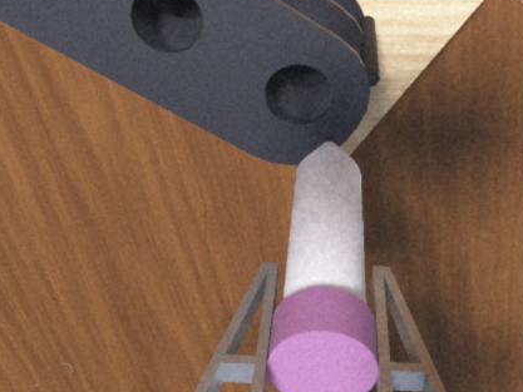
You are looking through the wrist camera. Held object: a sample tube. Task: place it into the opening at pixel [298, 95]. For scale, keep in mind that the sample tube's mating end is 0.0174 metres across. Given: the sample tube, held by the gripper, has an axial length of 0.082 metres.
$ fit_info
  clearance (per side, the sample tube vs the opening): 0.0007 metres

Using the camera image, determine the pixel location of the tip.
(329, 147)
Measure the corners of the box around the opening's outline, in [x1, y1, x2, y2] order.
[264, 64, 333, 124]
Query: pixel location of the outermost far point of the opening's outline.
(297, 124)
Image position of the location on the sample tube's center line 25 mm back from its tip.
(327, 198)
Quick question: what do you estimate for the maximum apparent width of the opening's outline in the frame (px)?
69
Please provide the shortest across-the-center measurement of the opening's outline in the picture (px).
59
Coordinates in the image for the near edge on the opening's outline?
(300, 64)
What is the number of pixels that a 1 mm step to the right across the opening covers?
3.7
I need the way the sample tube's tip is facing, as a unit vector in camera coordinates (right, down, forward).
[0.08, -0.57, 0.82]
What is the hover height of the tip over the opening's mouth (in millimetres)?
2
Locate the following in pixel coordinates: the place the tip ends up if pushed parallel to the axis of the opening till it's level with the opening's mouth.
(329, 144)
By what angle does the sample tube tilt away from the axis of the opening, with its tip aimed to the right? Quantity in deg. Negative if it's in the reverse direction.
0.3
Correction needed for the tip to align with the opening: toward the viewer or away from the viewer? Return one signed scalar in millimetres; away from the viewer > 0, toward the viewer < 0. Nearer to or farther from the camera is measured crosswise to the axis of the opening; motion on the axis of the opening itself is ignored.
-16
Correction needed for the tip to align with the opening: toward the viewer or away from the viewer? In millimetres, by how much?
16 mm toward
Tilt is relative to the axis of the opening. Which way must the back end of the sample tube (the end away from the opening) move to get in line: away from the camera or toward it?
Away from the camera
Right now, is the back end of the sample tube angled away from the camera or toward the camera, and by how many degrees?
Toward the camera, 4.1 degrees
